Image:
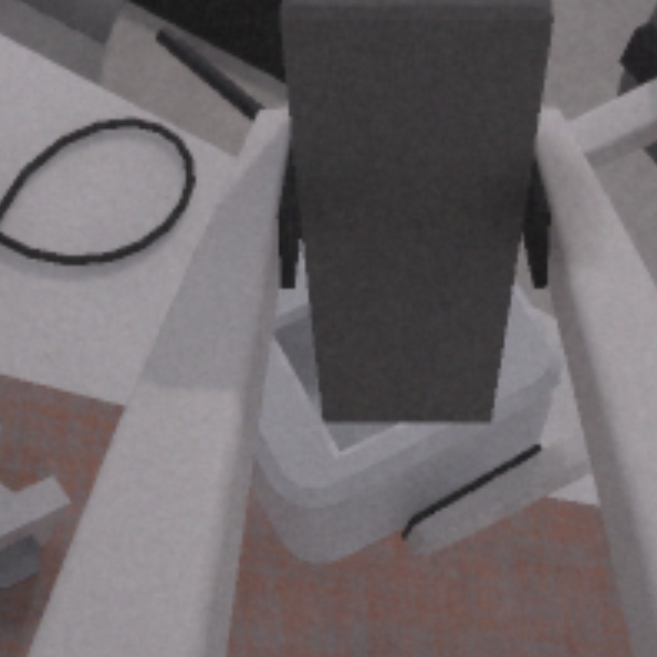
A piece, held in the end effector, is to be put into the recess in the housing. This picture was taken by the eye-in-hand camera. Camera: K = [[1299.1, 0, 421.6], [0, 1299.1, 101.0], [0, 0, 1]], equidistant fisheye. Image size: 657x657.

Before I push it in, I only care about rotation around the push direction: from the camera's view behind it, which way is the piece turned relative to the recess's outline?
Clockwise
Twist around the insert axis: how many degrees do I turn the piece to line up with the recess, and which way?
29°, counterclockwise
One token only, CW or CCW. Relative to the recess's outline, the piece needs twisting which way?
CCW
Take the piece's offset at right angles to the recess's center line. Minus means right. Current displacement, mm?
-5.2 mm
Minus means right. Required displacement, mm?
5.2 mm
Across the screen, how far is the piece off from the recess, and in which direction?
5.2 mm to the right
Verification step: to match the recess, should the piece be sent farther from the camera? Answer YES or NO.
YES
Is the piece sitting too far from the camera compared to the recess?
No
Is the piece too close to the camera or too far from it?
Too close
